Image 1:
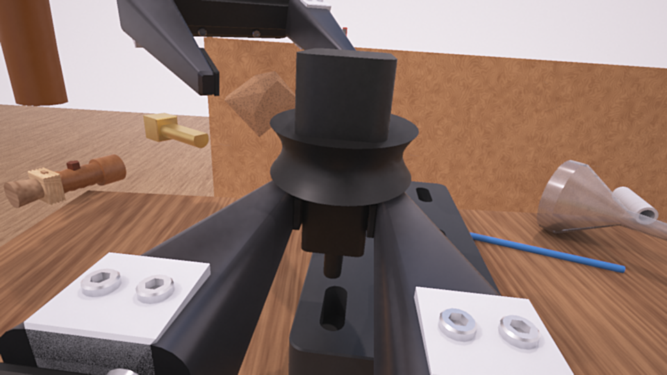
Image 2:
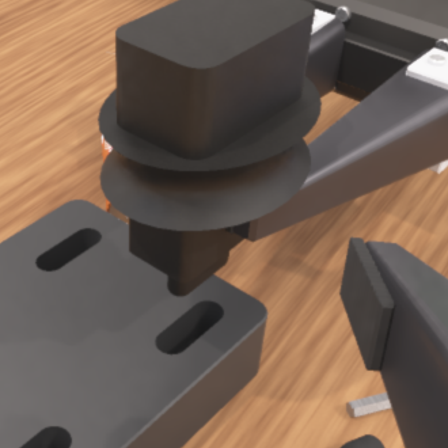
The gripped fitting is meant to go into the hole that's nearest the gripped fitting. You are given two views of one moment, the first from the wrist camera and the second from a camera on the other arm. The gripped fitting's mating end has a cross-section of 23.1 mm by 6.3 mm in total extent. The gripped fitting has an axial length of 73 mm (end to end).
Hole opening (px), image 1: (334, 306)
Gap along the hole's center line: 21.5 mm
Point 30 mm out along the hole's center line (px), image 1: (339, 241)
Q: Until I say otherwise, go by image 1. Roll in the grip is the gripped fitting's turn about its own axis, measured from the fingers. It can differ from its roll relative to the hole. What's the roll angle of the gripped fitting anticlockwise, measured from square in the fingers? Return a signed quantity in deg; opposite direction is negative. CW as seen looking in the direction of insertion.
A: 0.0
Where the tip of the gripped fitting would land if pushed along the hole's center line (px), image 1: (330, 306)
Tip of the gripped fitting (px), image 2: (198, 274)
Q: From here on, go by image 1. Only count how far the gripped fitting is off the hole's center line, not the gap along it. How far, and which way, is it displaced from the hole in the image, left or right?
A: 1.4 mm left
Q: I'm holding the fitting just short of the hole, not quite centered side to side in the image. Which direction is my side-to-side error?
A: Leftward.
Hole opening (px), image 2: (190, 326)
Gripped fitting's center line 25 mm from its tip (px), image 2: (204, 201)
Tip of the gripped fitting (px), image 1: (334, 261)
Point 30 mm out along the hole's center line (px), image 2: (195, 249)
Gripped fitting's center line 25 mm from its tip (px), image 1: (338, 200)
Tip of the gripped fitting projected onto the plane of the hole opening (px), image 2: (194, 328)
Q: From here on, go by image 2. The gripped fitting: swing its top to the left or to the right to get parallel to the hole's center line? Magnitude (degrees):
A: Left, 0.2°
